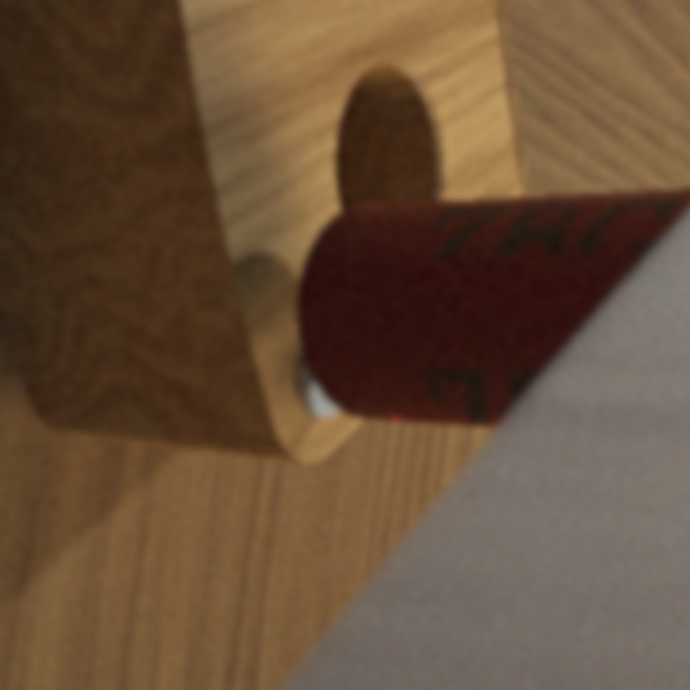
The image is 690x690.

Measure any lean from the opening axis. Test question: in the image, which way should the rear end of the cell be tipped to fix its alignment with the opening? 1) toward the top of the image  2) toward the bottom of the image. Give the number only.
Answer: 2
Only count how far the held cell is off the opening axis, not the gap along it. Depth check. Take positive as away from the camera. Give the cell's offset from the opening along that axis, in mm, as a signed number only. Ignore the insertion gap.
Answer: -13.6
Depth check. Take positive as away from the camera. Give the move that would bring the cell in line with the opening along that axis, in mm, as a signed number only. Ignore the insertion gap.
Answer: +13.6
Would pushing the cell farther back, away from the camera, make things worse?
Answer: No
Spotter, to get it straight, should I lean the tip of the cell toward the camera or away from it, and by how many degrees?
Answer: Toward the camera, 8°
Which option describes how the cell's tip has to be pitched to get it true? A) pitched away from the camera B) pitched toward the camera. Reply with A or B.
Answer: B
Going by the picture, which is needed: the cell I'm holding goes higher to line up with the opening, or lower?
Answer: higher
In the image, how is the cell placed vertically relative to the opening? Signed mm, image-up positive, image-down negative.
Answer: -10.4 mm
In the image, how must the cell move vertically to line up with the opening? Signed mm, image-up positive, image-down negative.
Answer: +10.4 mm
